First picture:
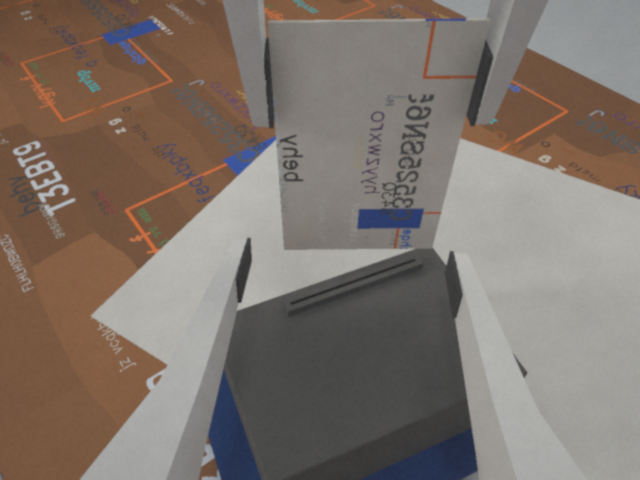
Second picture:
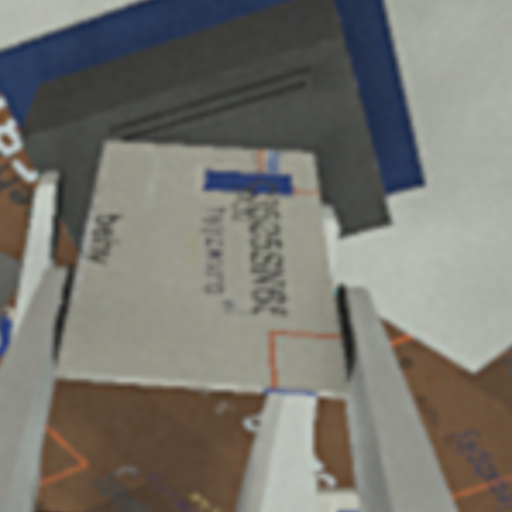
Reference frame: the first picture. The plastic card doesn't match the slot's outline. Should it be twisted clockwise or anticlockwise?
anticlockwise
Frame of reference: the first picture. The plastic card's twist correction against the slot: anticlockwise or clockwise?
The twist correction is anticlockwise.
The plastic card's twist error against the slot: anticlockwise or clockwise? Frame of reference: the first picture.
The twist error is clockwise.
